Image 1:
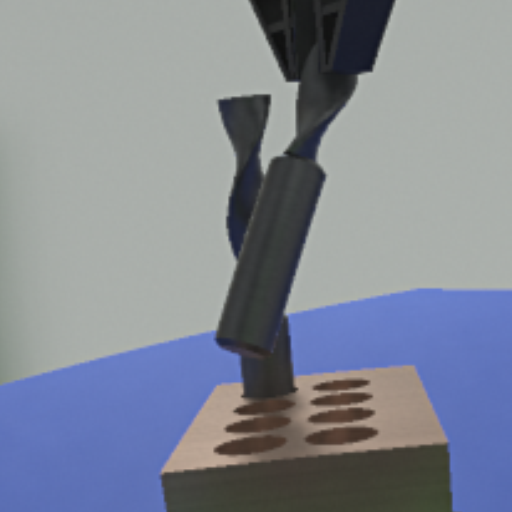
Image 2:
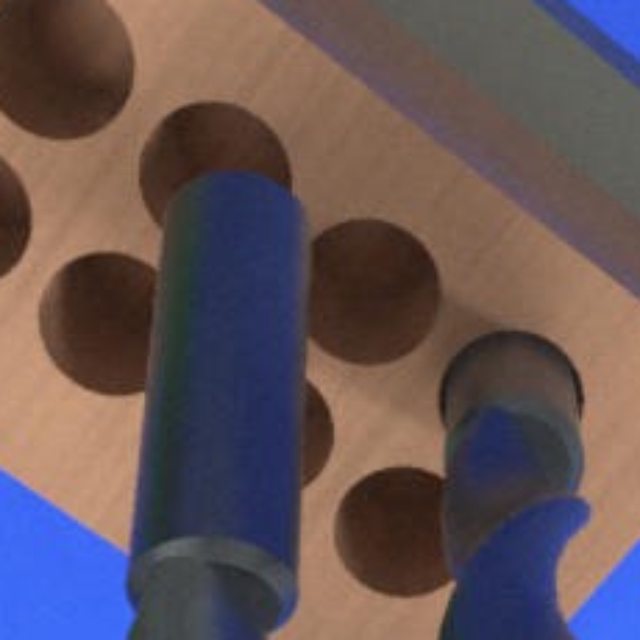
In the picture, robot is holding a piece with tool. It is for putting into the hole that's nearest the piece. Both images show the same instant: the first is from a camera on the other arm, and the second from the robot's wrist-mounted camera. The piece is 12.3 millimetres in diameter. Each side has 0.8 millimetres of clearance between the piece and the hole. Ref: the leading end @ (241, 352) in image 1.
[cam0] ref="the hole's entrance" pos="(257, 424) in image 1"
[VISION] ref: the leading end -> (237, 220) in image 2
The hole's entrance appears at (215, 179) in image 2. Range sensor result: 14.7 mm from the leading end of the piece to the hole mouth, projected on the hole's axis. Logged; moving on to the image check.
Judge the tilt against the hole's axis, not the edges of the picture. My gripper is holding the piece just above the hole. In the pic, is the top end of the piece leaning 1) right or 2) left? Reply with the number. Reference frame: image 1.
1

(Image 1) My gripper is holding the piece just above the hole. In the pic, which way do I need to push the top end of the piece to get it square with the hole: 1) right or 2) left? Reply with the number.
2

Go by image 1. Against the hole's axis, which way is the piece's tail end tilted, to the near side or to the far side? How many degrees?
far side, 16°

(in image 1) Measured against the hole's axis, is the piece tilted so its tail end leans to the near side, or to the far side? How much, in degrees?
far side, 16°

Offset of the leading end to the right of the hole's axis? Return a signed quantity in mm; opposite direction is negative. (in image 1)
-1.6

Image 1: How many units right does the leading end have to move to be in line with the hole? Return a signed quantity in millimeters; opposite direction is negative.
+1.6

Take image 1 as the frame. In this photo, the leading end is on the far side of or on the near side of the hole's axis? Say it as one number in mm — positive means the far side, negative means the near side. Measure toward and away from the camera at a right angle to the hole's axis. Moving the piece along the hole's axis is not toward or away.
+3.3

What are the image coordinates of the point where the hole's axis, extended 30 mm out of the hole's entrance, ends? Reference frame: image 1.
(242, 276)

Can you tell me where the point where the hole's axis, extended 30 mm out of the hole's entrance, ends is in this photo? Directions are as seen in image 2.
(168, 262)

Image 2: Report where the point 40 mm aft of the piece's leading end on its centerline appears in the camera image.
(212, 588)

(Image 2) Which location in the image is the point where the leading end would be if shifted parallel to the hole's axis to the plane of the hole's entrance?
(255, 183)

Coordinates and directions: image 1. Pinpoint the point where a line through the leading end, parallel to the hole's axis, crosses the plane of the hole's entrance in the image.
(249, 422)

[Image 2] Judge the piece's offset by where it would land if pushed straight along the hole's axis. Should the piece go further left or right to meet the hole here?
left

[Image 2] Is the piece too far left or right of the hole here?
right

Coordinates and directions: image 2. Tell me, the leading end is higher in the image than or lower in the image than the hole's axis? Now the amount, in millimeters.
lower, 0.3 mm
